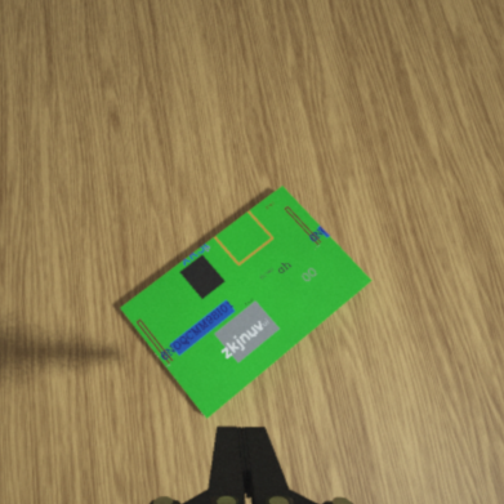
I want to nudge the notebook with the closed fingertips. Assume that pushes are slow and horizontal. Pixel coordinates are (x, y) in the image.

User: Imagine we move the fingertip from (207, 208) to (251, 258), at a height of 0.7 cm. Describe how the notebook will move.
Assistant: It slides, and turns clockwise by about 15° (seen from above).
